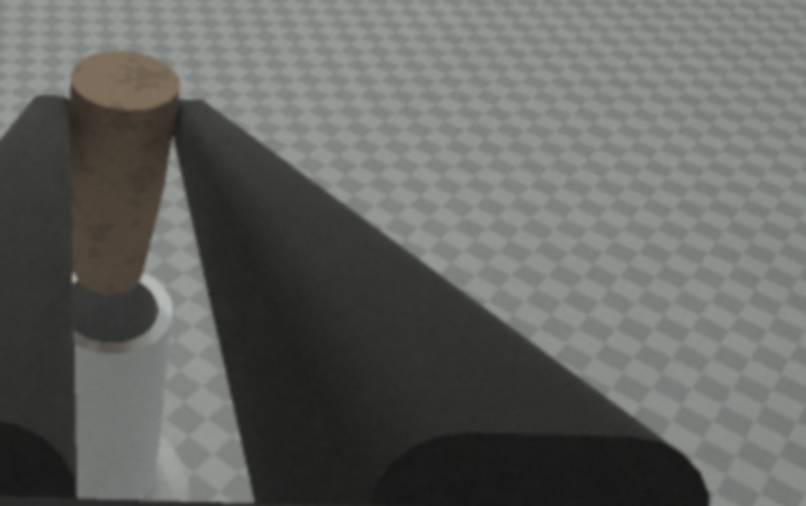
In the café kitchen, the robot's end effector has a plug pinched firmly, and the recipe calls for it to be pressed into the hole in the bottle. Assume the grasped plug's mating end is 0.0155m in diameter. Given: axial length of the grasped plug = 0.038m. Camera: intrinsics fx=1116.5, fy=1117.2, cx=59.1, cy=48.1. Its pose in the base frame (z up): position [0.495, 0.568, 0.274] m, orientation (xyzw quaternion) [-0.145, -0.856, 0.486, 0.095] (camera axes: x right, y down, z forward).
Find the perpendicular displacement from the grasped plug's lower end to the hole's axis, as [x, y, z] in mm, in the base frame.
[0.7, 3.1, 0.0]
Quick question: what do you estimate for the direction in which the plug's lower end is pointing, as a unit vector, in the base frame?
[0.02, -0.01, -1.00]
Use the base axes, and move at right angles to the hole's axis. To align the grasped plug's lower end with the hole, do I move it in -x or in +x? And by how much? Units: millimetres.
+x, 0.7 mm
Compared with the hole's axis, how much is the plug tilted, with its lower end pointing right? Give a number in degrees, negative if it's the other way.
-1
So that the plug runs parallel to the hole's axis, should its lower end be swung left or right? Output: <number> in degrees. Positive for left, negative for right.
-1
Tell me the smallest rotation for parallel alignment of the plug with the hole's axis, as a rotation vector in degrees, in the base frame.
[1, 1, 0]
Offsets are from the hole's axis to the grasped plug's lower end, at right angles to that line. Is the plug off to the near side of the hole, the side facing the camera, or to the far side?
far
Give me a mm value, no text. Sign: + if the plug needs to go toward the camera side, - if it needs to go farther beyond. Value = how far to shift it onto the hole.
3.2
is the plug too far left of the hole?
yes
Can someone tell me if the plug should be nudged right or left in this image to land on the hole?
It should be nudged right.
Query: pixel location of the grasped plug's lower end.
[107, 268]
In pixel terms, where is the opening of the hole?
[109, 306]
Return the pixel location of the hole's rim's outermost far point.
[111, 273]
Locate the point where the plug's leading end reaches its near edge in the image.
[106, 293]
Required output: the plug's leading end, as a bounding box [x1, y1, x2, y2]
[72, 245, 142, 293]
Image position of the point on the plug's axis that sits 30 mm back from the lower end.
[121, 120]
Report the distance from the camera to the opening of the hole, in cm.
19.2 cm
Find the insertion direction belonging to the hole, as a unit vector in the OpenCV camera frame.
[-0.02, 0.86, 0.51]
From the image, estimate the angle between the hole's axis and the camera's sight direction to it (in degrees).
47 deg
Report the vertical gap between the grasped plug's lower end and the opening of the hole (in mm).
5.4 mm
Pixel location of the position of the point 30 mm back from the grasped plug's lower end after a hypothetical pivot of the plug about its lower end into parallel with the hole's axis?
[116, 120]
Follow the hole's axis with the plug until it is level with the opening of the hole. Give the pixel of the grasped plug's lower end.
[106, 293]
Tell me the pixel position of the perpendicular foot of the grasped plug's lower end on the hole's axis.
[110, 282]
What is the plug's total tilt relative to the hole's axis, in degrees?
1 deg
